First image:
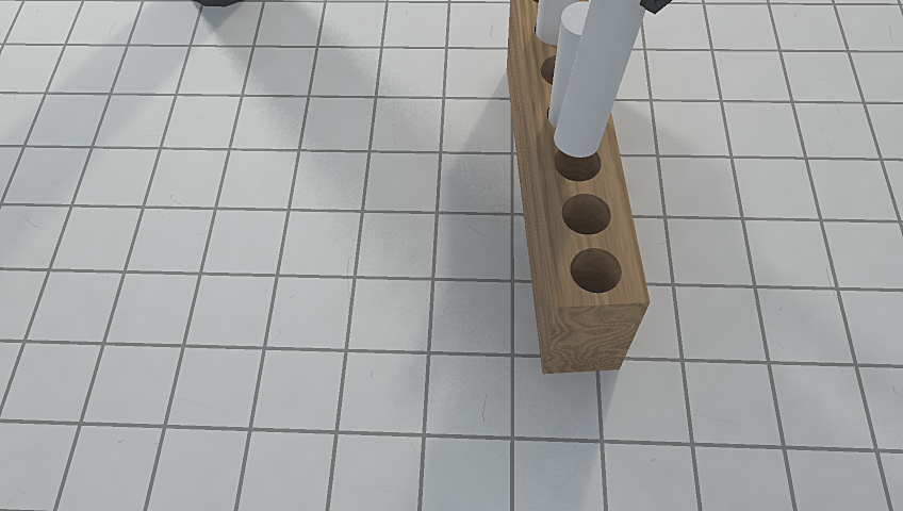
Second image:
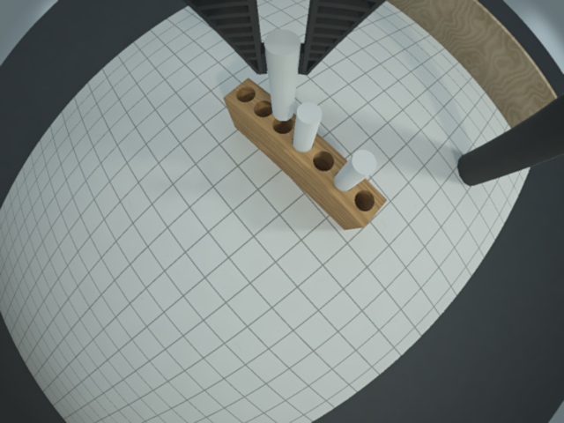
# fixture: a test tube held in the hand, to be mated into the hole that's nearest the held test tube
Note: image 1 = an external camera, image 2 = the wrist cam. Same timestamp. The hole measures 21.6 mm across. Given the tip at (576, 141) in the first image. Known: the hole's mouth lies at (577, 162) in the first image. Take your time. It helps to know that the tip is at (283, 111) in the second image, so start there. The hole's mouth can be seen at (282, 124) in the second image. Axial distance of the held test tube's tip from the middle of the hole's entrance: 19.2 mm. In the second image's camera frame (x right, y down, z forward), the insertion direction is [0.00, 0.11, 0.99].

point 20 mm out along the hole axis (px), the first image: (583, 134)
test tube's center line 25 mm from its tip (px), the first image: (589, 99)
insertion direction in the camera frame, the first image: [0.03, 0.50, 0.86]
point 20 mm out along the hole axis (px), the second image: (282, 115)
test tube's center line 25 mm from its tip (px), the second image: (282, 101)
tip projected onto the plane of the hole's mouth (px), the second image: (282, 120)
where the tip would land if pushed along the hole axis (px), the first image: (571, 168)

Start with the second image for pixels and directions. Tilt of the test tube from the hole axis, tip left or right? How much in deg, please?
0.6 degrees right

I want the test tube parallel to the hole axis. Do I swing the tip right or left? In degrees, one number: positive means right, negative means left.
-0.6

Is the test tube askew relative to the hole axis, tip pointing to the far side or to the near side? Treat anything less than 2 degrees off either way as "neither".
far side

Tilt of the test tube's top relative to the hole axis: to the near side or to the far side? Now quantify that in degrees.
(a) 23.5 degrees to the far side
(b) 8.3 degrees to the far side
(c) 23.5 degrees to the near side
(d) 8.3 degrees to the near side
d

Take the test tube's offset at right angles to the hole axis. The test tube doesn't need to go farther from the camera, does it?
No, it doesn't.

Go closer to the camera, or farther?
Closer.
